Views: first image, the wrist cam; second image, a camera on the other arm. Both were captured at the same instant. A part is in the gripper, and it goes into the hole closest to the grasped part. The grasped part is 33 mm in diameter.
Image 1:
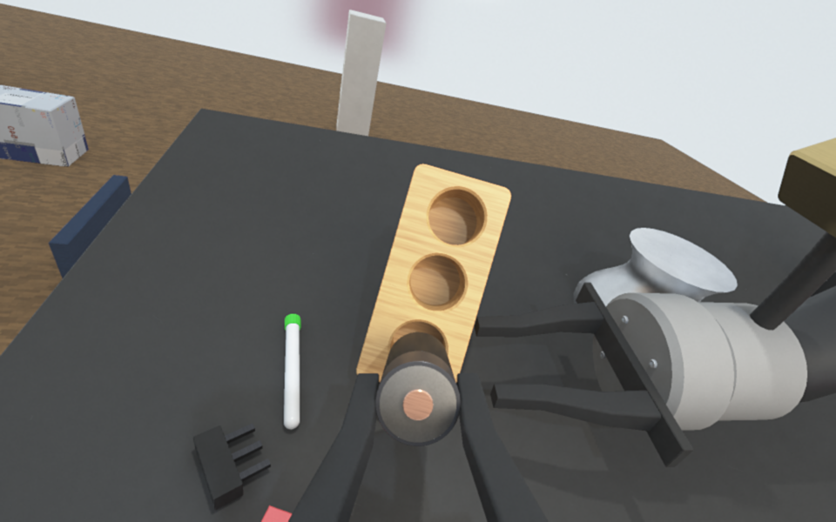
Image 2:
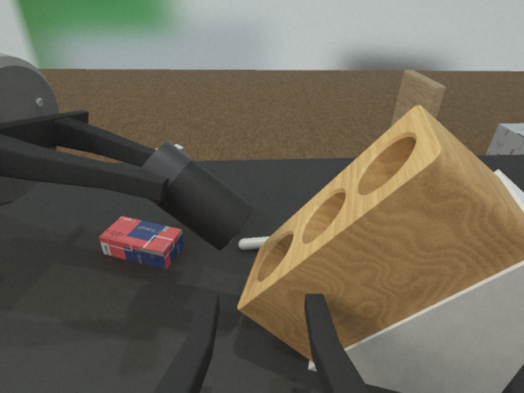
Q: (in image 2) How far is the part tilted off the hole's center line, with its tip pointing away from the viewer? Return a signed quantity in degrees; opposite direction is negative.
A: 0
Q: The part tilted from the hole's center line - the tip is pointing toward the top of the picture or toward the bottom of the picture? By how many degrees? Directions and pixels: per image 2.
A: 0 deg
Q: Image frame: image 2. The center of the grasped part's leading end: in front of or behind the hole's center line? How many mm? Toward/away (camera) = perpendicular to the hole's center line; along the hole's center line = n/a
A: 0.1 mm behind
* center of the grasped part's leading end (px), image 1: (417, 362)
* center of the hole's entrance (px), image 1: (418, 349)
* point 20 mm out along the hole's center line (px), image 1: (418, 358)
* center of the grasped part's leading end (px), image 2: (236, 228)
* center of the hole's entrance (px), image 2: (273, 255)
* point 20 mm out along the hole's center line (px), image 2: (247, 236)
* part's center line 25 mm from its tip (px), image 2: (202, 202)
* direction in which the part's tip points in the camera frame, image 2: [0.78, 0.61, 0.16]
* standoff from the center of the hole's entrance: 28.4 mm
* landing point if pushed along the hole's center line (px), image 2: (273, 255)
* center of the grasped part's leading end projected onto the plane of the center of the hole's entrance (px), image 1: (417, 350)
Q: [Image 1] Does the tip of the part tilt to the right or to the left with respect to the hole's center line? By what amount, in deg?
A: 0 deg
